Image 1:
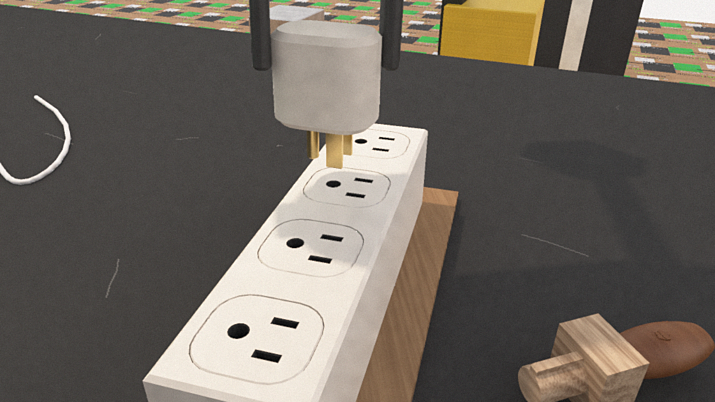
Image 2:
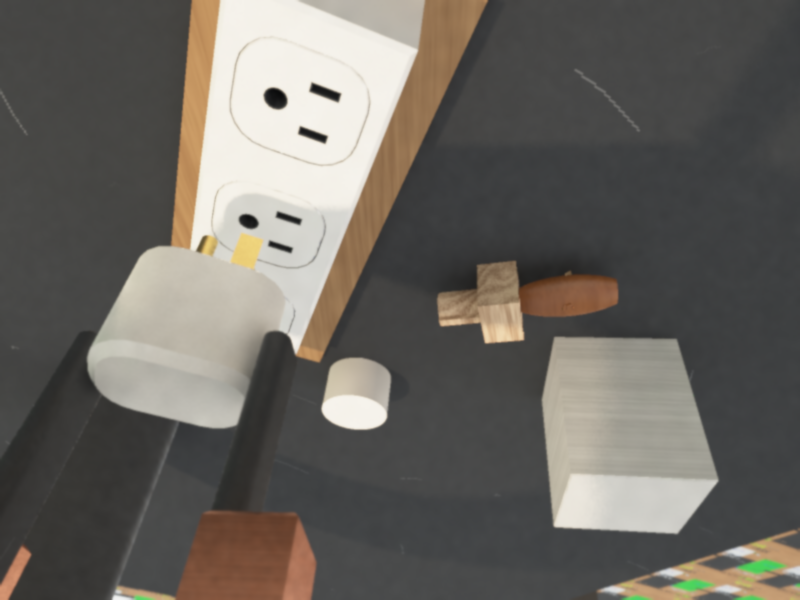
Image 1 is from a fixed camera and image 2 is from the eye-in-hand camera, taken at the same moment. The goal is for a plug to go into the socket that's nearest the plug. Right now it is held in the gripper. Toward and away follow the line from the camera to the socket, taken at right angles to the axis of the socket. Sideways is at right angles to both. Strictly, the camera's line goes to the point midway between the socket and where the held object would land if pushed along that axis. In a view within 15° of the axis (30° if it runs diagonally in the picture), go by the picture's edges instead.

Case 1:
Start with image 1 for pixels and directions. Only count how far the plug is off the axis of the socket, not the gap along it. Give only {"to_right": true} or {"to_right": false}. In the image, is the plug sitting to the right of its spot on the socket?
{"to_right": false}
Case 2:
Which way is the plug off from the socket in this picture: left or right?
left
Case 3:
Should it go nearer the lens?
Yes
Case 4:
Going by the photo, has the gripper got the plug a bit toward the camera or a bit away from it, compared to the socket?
A bit away from the camera, 1.8 mm.
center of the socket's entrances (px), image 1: (347, 185)
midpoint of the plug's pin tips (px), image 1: (327, 159)
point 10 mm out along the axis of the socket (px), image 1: (347, 163)
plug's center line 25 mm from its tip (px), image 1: (326, 98)
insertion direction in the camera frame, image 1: [-0.01, 0.86, 0.51]
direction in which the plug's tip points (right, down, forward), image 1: [-0.02, 0.87, 0.50]
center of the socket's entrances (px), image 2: (267, 227)
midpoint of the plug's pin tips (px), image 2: (230, 246)
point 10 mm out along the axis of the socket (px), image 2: (259, 250)
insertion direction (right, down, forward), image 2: [0.08, -0.75, 0.66]
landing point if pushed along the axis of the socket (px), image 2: (241, 220)
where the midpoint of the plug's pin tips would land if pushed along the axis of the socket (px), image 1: (327, 183)
